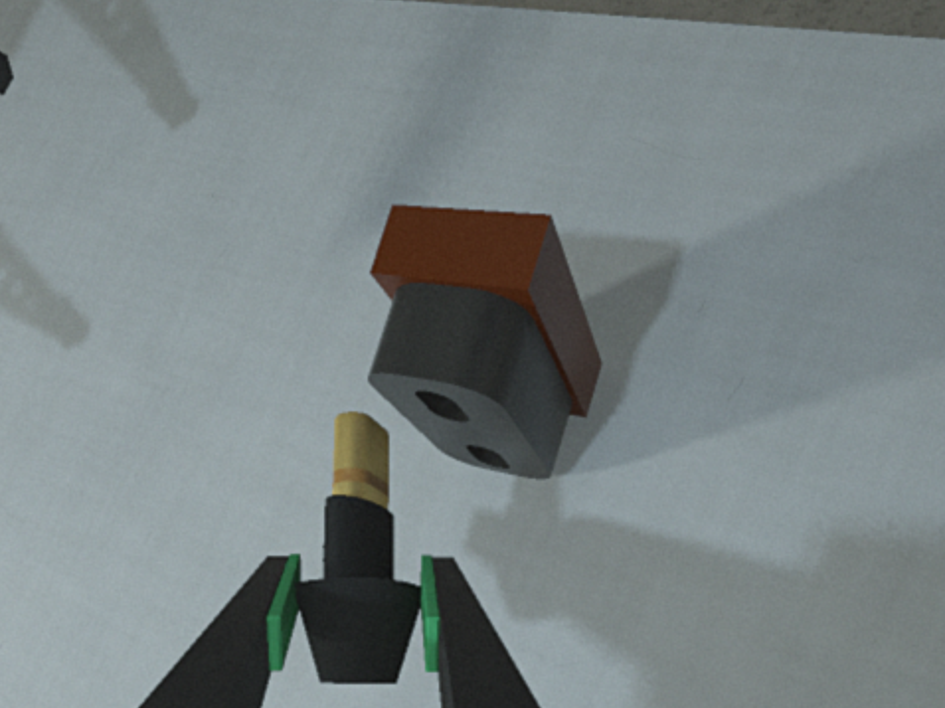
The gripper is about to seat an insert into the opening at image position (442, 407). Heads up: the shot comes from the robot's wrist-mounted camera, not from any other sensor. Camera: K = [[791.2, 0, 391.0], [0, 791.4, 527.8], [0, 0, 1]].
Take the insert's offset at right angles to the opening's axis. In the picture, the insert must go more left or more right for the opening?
More right
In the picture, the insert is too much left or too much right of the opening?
Too much left
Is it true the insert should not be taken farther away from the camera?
No
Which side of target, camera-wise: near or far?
Near.
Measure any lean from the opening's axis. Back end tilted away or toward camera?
toward
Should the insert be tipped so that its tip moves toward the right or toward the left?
Its tip should move toward the right.
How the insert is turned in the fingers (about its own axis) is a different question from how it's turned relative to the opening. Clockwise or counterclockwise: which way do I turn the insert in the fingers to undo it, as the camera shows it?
clockwise
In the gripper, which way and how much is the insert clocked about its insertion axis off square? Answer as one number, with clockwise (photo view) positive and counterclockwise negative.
-22°
